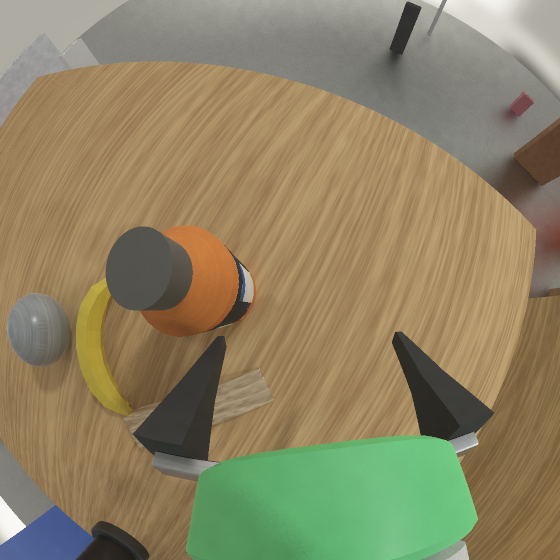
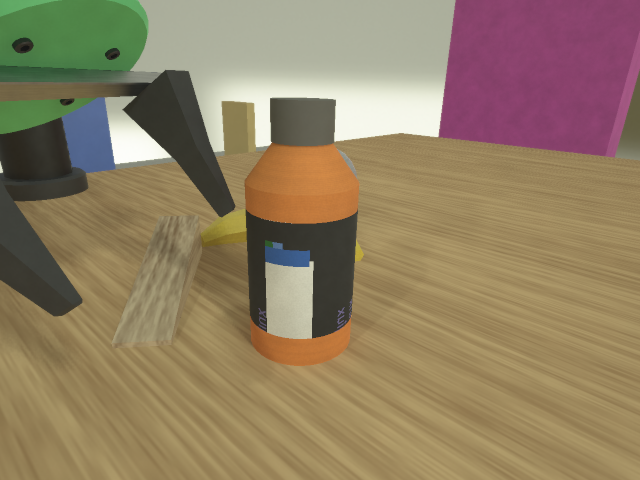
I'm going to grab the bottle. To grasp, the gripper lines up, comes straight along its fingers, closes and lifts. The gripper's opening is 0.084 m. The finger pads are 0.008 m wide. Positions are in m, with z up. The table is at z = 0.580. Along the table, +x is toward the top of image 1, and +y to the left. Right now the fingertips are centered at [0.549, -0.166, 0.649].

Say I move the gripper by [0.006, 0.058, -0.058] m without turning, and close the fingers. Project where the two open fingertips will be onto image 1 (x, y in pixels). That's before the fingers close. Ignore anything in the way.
[171, 320] and [281, 322]

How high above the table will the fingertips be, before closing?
0.011 m

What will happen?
It slips out as the fingers close.

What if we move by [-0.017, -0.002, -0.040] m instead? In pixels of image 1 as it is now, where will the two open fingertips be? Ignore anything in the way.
[243, 358] and [370, 355]

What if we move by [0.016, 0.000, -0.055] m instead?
[244, 307] and [361, 306]

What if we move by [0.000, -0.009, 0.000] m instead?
[243, 341] and [408, 335]

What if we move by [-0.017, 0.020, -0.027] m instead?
[204, 360] and [343, 360]
